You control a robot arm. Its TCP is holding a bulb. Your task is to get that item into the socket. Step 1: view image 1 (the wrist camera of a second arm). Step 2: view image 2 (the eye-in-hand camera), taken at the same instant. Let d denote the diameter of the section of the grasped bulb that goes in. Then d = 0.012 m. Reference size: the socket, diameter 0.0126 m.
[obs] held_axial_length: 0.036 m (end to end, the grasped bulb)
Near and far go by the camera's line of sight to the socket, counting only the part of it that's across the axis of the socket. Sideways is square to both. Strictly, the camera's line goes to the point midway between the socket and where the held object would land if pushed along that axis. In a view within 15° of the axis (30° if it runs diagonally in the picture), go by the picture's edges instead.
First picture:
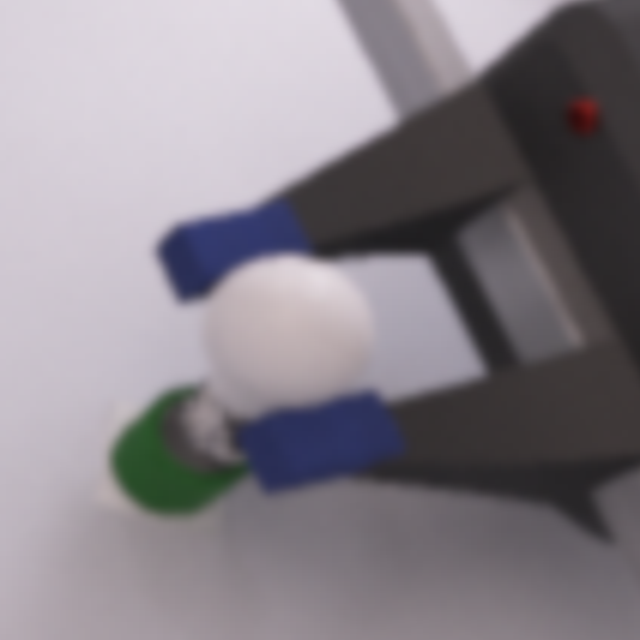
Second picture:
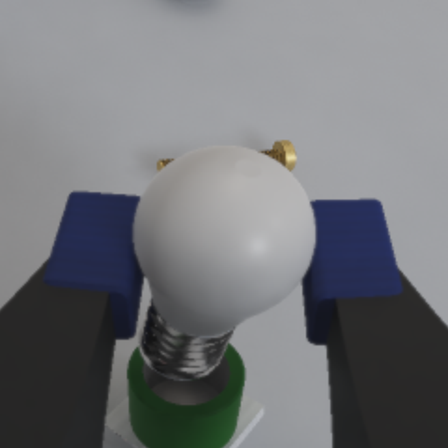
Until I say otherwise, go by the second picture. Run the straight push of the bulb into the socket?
No. Tilt the bulb's tail end 10° left, pivoting on its leading end. Shift the bulb 1.2 mm right. Then guide it straight in.
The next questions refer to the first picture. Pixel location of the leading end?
(224, 427)
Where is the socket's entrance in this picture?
(202, 434)
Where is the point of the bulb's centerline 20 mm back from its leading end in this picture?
(272, 353)
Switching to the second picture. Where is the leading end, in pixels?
(179, 348)
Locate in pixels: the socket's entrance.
(186, 370)
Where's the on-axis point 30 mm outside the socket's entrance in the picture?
(195, 235)
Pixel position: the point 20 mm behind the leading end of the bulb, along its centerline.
(213, 261)
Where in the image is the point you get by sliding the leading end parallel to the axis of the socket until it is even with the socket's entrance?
(177, 370)
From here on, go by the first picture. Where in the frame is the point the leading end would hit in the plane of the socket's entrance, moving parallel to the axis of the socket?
(207, 441)
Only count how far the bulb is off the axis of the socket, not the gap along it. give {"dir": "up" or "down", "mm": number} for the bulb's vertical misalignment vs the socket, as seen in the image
{"dir": "down", "mm": 1.2}
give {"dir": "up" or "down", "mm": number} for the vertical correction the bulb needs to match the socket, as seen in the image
{"dir": "up", "mm": 1.2}
